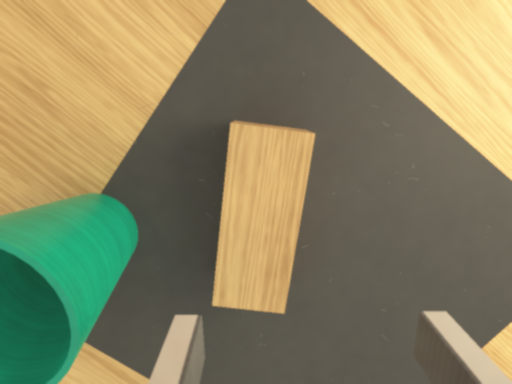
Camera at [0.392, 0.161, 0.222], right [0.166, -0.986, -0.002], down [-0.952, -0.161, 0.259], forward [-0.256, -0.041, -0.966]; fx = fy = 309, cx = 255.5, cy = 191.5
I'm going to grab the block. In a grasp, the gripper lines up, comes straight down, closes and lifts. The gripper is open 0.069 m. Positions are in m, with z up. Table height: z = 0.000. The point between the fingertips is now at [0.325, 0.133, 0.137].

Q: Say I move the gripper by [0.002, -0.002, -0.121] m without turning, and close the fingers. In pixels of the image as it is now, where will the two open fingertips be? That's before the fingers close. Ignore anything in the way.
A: [235, 212] and [333, 211]

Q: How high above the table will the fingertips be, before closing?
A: 0.016 m

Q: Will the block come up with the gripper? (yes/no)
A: no
